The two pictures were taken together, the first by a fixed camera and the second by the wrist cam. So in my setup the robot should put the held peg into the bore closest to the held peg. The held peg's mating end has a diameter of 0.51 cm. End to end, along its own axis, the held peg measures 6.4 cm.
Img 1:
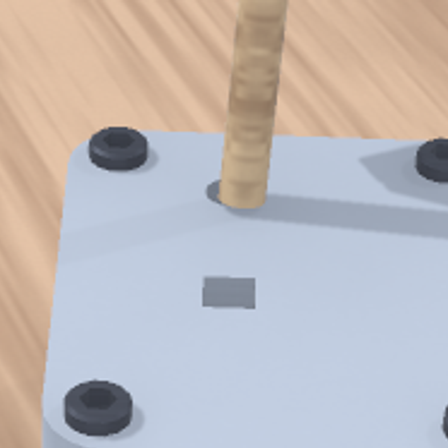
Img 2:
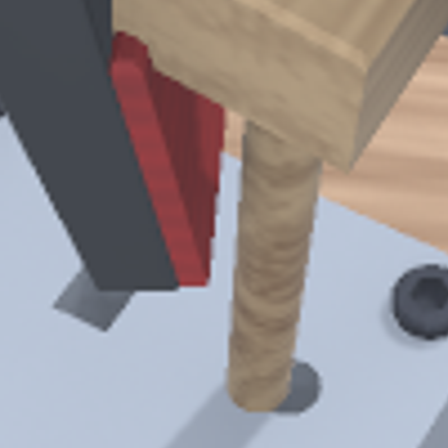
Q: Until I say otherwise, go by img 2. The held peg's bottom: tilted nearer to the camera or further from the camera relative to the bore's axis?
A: Further
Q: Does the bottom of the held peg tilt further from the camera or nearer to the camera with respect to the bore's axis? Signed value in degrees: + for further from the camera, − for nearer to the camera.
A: 8
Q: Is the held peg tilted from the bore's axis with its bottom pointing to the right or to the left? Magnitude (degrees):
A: 6° left
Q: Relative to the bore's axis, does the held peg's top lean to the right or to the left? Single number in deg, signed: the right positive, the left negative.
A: 6
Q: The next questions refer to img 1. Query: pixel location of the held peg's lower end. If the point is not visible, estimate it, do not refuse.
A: (241, 198)
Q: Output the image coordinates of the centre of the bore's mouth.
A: (230, 192)
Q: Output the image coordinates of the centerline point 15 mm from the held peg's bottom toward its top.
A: (256, 66)
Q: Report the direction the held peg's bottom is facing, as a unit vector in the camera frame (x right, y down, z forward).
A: [-0.07, 0.84, 0.54]
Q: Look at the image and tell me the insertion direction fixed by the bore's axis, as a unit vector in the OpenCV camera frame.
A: [-0.02, 0.73, 0.68]
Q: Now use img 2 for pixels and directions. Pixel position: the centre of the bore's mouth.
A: (289, 386)
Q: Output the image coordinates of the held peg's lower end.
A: (257, 384)
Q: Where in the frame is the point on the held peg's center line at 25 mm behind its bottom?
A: (272, 247)
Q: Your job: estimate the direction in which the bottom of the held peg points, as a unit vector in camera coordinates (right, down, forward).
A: [-0.18, 0.37, 0.91]
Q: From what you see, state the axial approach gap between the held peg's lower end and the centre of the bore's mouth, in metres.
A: 0.0006
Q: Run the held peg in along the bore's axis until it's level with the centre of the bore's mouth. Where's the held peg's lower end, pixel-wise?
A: (258, 387)
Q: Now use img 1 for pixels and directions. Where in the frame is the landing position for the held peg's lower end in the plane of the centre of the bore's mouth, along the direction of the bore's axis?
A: (241, 203)
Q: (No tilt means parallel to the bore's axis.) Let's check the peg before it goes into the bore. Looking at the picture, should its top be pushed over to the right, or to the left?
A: Left
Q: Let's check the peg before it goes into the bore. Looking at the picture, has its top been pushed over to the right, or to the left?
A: Right
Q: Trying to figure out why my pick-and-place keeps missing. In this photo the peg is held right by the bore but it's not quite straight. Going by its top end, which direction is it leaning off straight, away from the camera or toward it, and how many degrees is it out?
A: Away from the camera, 10°
